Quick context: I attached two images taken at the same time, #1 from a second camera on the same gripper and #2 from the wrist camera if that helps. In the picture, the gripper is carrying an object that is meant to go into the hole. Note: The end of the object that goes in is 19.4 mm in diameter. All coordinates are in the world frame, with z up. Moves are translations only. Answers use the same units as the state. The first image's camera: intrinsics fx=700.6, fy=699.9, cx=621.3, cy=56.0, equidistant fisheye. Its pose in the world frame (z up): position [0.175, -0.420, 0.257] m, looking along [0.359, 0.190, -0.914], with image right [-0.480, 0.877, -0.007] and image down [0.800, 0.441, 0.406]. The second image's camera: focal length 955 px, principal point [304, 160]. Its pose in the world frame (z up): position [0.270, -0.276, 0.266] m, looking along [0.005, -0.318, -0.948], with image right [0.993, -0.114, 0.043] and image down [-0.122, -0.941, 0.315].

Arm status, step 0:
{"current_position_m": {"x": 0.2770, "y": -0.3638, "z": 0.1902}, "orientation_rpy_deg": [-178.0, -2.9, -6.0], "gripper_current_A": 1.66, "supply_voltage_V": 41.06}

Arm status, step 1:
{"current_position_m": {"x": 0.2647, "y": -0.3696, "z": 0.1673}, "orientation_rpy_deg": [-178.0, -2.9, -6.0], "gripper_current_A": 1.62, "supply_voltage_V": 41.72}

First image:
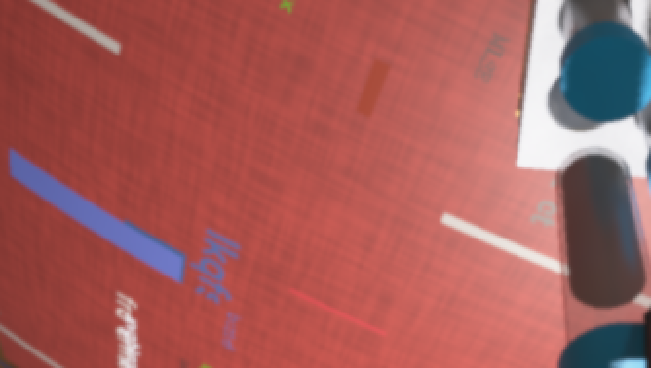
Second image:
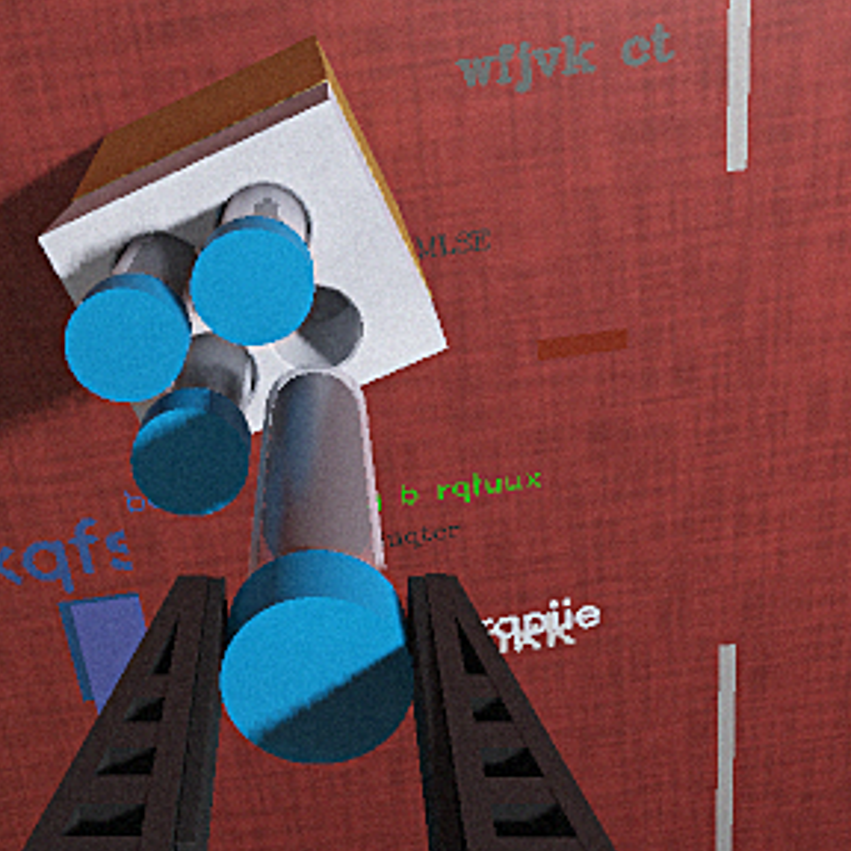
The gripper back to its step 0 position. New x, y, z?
{"x": 0.2770, "y": -0.3638, "z": 0.1902}
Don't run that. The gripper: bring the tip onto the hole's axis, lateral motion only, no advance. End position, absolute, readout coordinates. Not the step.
{"x": 0.2644, "y": -0.3699, "z": 0.1673}
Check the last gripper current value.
1.62 A
